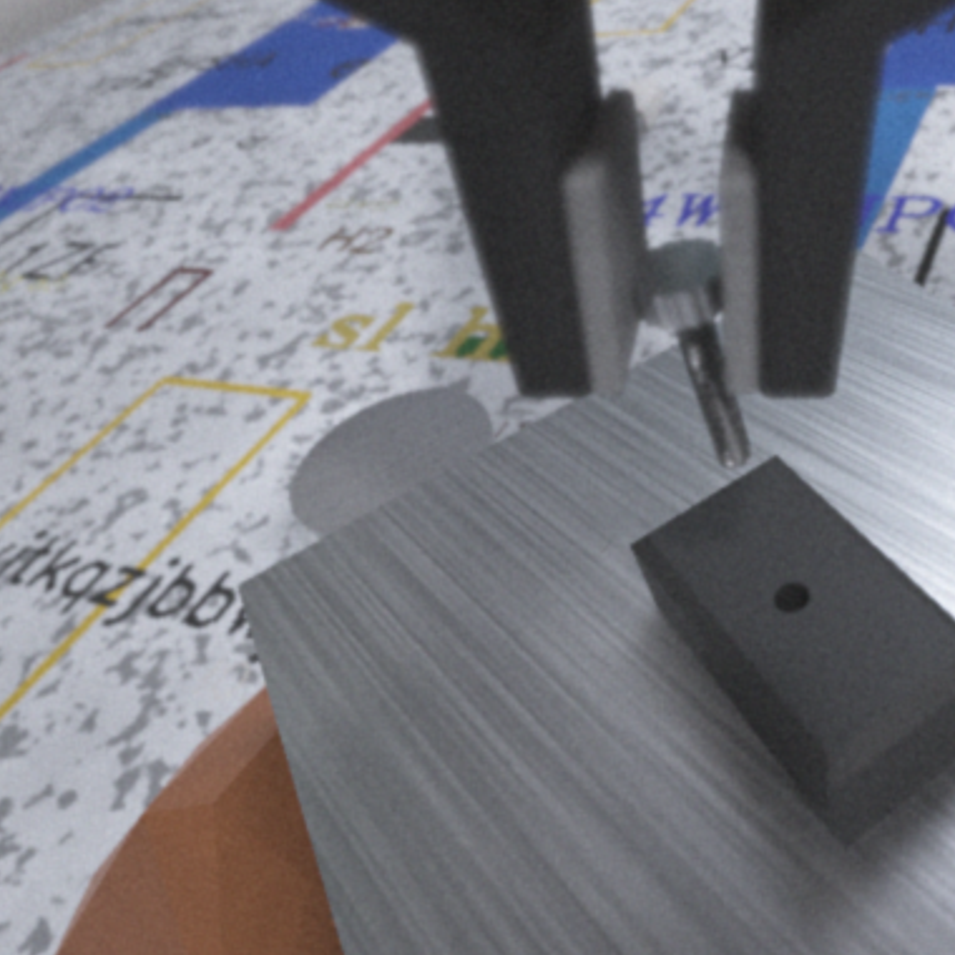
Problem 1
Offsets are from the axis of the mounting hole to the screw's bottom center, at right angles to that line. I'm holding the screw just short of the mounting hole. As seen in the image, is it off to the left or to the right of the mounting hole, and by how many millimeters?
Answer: To the left, 1.3 mm
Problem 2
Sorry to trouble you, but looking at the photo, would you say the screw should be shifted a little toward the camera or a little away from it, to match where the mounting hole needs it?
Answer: away
